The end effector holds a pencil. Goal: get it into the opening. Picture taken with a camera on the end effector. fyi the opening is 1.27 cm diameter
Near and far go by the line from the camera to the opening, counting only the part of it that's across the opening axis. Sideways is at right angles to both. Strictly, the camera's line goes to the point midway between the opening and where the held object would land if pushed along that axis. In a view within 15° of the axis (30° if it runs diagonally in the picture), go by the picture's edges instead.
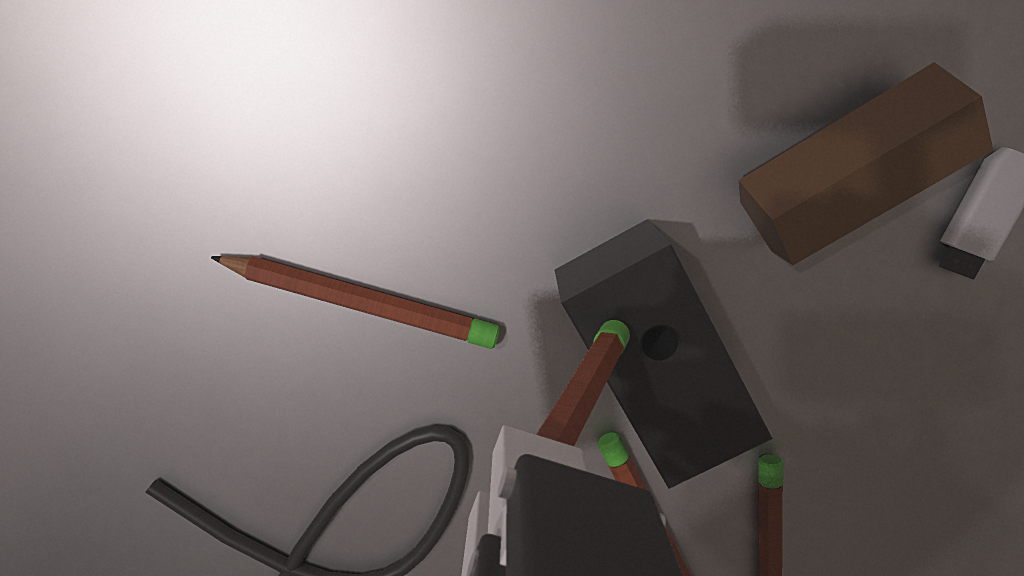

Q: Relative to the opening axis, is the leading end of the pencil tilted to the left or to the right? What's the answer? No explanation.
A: right

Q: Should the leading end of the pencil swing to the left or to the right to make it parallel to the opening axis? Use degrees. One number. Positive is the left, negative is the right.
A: 17

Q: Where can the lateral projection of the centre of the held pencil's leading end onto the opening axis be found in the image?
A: (663, 349)

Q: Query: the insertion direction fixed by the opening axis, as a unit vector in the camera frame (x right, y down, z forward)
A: [0.01, -0.27, 0.96]

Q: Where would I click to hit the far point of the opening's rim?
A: (667, 359)

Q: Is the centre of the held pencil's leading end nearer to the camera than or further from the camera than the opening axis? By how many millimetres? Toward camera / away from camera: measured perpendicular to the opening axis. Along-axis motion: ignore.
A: nearer, 13 mm

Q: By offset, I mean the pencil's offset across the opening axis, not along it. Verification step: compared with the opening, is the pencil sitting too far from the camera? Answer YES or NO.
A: NO

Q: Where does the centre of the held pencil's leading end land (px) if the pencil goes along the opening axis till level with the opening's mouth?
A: (613, 328)

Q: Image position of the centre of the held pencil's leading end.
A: (615, 333)

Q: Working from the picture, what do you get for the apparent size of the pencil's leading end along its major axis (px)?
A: 25 px

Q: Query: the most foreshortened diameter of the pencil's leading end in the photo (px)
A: 22 px

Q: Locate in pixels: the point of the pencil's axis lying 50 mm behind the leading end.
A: (580, 394)

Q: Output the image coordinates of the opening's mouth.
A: (660, 344)

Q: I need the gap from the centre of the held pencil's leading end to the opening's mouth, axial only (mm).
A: 5 mm

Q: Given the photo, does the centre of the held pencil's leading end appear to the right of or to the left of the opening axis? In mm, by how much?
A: left, 12 mm

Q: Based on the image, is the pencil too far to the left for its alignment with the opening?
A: Yes

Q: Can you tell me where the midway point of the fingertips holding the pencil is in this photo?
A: (524, 484)
